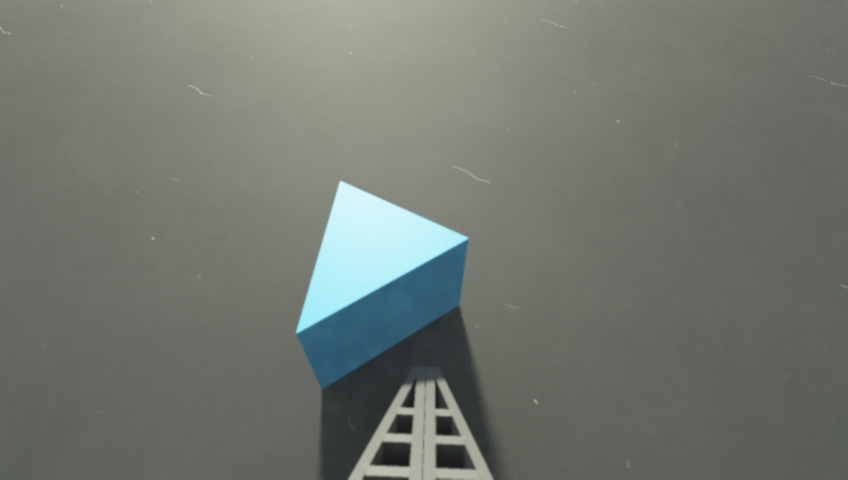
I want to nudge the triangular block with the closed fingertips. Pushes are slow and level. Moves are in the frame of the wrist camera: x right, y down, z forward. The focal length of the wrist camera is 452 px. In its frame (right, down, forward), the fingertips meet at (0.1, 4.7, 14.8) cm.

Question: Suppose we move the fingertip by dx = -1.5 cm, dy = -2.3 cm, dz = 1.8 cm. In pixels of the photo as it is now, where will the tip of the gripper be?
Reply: (385, 305)

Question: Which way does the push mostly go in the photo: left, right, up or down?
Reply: up

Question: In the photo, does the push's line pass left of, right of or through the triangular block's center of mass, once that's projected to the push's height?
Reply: Through it

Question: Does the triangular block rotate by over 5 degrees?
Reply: No.

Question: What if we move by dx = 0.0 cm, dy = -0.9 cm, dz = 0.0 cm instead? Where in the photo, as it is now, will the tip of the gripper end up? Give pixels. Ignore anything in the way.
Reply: (425, 355)

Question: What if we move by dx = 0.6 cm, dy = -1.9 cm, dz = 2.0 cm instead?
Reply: (442, 313)

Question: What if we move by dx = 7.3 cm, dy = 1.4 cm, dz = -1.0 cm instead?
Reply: (661, 438)

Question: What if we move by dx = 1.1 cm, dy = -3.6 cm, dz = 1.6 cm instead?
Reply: (456, 271)
